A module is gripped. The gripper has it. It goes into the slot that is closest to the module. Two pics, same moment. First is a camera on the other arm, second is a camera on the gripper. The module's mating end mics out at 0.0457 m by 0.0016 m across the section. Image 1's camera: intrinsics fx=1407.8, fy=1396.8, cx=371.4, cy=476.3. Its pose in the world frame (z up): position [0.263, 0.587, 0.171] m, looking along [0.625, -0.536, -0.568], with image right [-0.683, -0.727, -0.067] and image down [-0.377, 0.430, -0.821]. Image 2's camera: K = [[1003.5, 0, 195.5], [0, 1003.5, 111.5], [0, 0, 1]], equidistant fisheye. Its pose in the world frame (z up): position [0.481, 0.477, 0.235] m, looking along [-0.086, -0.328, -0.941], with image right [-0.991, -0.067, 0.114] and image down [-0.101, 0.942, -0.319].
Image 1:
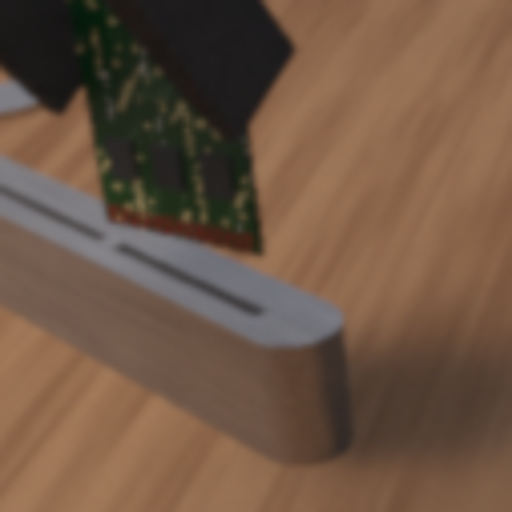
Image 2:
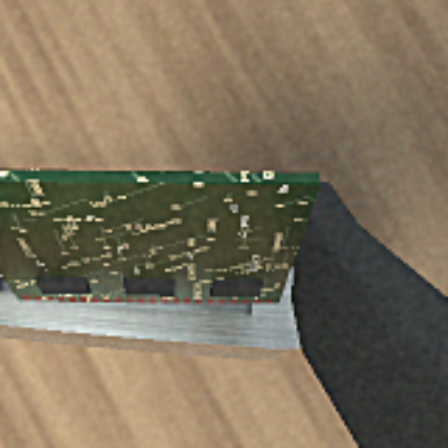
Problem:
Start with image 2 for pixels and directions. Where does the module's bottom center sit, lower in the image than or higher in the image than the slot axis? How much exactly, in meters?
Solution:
lower, 0.0019 m

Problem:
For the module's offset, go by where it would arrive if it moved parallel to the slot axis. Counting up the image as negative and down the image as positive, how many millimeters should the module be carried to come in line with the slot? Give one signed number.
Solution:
-1.9 mm

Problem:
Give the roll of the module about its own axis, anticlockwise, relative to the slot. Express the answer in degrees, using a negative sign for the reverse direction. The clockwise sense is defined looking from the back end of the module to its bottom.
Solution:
3.1

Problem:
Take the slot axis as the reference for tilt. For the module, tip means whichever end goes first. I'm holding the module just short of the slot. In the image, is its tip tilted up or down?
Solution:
Down

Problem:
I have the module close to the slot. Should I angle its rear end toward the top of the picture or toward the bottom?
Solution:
Bottom

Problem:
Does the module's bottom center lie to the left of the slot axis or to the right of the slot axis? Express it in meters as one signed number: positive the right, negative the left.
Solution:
0.0033

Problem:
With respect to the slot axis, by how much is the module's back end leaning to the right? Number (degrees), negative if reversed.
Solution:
-6.5
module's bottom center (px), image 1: (181, 238)
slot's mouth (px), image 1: (185, 277)
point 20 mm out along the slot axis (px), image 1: (170, 181)
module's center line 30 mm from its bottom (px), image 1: (157, 77)
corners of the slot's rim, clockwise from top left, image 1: (110, 247), (122, 242), (268, 311), (255, 317)
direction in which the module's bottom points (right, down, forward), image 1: [0.09, 0.89, 0.44]
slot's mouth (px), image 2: (126, 296)
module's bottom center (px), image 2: (148, 299)
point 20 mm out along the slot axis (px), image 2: (132, 279)
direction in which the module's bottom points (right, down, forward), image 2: [0.00, 0.41, 0.91]
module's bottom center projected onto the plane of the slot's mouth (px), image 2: (144, 306)
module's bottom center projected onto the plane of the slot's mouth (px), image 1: (189, 285)
